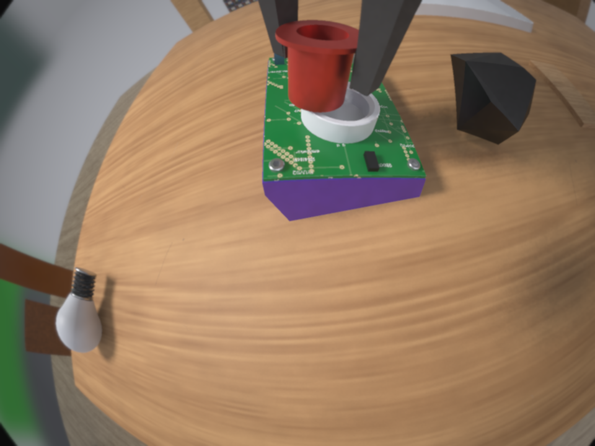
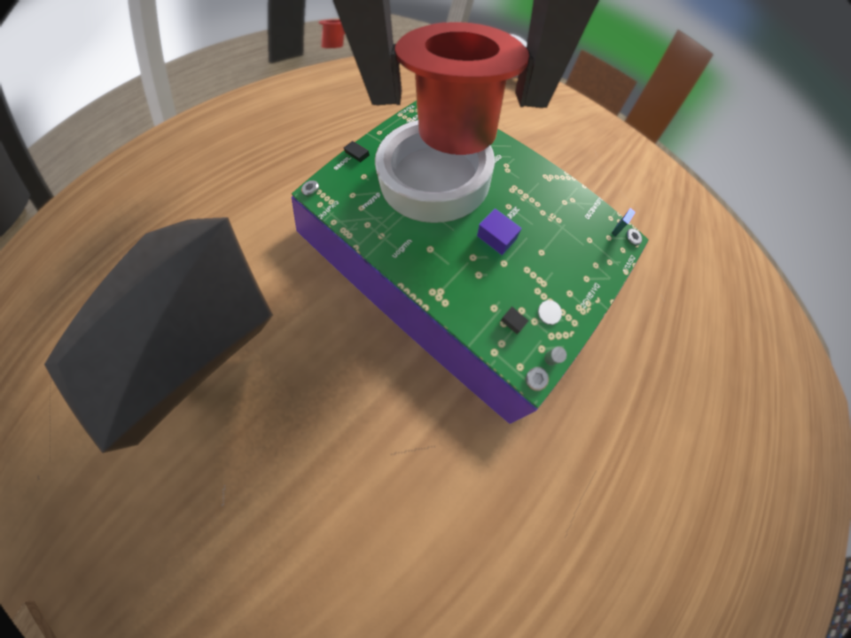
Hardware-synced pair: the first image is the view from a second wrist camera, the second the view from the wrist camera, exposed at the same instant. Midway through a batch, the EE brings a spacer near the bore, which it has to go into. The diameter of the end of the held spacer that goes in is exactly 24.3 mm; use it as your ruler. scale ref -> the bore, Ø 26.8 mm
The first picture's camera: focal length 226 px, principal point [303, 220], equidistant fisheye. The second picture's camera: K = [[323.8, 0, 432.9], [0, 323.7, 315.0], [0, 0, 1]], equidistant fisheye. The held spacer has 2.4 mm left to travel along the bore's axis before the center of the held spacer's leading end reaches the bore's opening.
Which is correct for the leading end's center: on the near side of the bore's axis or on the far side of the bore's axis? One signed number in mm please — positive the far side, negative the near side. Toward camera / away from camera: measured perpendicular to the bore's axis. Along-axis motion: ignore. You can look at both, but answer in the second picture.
+9.7
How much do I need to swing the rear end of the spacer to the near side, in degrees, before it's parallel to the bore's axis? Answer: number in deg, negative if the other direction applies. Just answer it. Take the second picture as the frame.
0
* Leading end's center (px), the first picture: [316, 95]
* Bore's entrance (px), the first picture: [341, 99]
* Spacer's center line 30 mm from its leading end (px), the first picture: [322, 32]
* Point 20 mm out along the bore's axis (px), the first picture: [349, 61]
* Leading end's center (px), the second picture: [457, 128]
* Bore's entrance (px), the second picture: [434, 154]
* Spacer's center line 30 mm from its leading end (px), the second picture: [462, 45]
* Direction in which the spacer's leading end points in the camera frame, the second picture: [0.01, 0.27, 0.96]
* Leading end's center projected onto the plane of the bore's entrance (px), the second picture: [457, 133]
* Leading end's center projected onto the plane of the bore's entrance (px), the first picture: [316, 99]
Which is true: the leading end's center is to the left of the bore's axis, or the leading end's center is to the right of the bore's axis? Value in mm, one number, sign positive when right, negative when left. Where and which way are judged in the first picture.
-11.2
